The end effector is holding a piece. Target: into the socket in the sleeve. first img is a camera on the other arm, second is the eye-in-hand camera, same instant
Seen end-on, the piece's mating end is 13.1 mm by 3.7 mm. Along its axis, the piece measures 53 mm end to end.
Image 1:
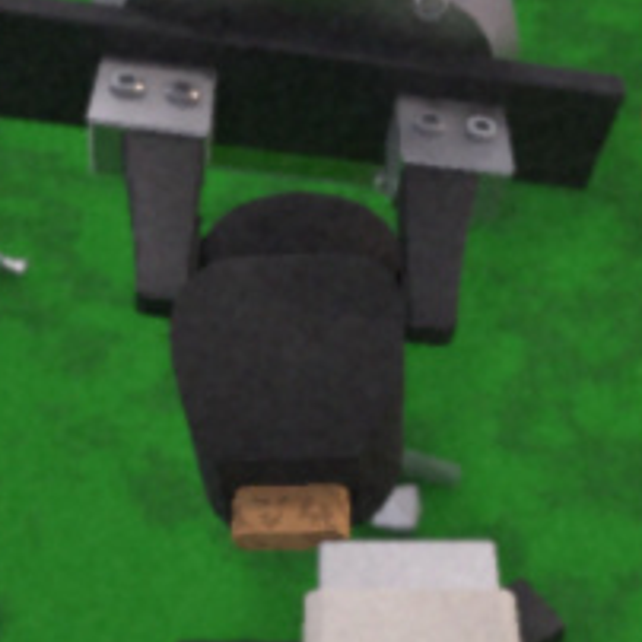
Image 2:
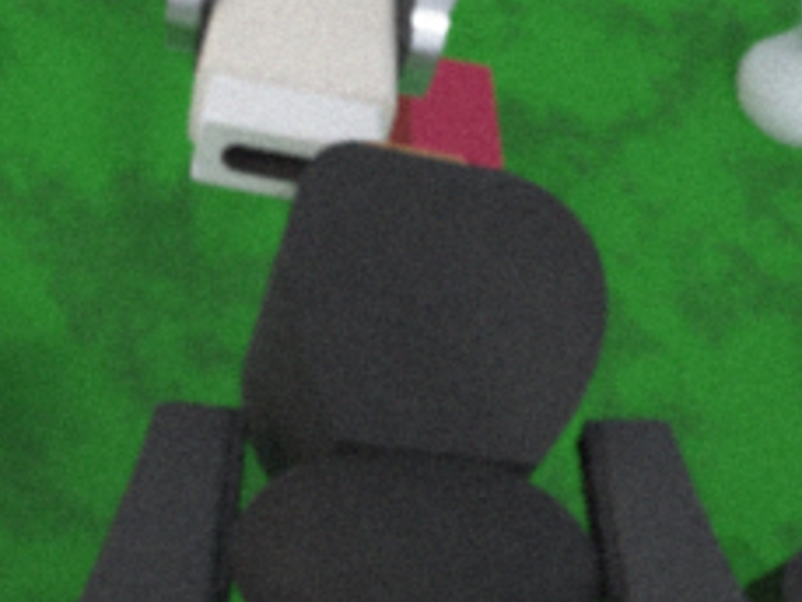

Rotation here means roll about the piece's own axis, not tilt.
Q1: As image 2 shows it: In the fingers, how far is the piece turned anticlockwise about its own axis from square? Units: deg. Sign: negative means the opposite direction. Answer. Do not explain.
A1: -11

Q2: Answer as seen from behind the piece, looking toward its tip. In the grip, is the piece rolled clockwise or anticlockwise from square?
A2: clockwise
